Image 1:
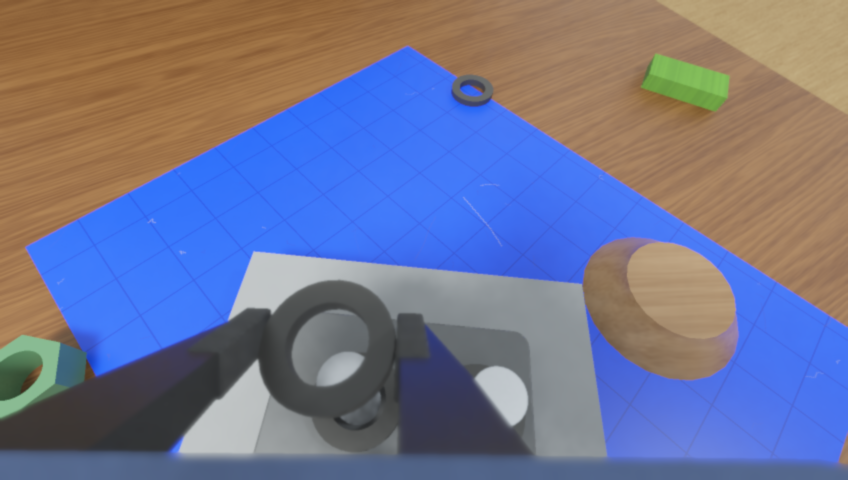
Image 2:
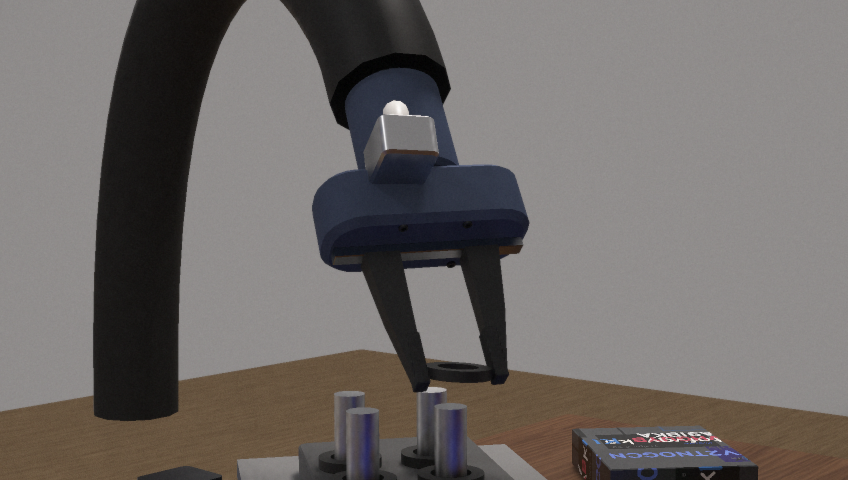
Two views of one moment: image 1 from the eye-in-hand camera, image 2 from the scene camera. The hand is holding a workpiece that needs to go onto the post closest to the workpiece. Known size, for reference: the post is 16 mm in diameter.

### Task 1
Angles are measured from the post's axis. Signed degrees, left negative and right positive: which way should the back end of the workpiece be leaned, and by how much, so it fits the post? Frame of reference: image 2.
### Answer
-3°
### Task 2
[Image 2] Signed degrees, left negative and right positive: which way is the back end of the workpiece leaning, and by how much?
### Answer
+3°
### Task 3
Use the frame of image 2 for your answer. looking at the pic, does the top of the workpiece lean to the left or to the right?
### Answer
right
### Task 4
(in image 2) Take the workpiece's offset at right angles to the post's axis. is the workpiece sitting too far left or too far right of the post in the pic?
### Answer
too far right
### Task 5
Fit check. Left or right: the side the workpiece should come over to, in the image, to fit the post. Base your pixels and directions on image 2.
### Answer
Left
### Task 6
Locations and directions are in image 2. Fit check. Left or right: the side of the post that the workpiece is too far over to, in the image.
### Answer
Right
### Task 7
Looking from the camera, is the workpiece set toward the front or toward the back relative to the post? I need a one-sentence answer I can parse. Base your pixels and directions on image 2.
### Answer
It is set toward the front.
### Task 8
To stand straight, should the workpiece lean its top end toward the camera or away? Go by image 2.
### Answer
toward
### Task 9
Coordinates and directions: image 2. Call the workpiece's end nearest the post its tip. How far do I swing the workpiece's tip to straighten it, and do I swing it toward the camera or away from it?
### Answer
2°, away from the camera
